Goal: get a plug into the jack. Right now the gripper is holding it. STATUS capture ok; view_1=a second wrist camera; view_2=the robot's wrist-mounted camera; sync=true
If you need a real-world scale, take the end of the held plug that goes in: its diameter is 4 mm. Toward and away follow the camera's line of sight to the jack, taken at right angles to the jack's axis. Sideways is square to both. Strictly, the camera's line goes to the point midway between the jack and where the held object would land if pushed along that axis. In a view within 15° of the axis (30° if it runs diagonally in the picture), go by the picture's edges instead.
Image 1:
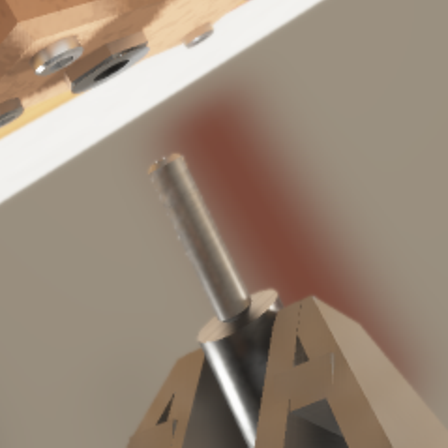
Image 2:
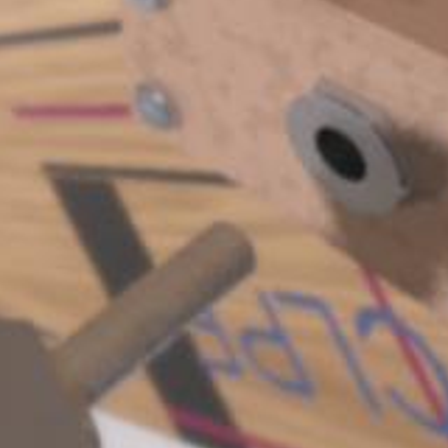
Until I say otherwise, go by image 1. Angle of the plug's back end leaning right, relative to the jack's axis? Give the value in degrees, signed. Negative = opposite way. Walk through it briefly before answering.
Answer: Tip at x=162, y=159
20 mm back along its center line: x=246, y=333
If it were straight, that would be at x=260, y=327
The difference has a component of 15.8 px left
At about 9.95 px/mm, that's 15.8 / 9.95 = 1.6 mm
Its back end leans asin(1.6 / 20) = 5° that way, so its tip points right
Answer: -5
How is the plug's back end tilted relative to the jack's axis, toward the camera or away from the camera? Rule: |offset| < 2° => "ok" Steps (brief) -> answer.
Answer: If it were straight, the plug would be seen about 88° from end-on
It's seen about 92° from end-on
Its back end leans 92 - 88 = 4° away from the camera, so its tip points toward the camera
Answer: away
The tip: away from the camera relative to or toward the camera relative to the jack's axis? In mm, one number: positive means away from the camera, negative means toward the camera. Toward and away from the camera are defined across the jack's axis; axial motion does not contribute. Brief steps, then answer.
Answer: Image 1: tip at x=162, y=159, jack at x=111, y=70
Image 2: tip at x=238, y=243, jack at x=340, y=153
Let g be the gap along the axis, d the offset away from image 1's camera, and s the offset to the right in image 1
s ≈ -0.1 mm
In image 1 it looks 11.2 mm out along the axis: 0.98 g + 0.18 d = 11.2
In image 2 it looks 0.0 mm across the axis (down is positive): -0.94 d - 0.34 s = 0.0
Solving: g = 11.4 mm, d = 0.0 mm
Answer: 0.0
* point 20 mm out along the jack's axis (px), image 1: x=204, y=229
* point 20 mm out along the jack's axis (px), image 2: x=149, y=321
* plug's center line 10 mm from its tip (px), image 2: x=137, y=325
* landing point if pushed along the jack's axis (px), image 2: x=341, y=153
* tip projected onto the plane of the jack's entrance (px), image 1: x=110, y=70
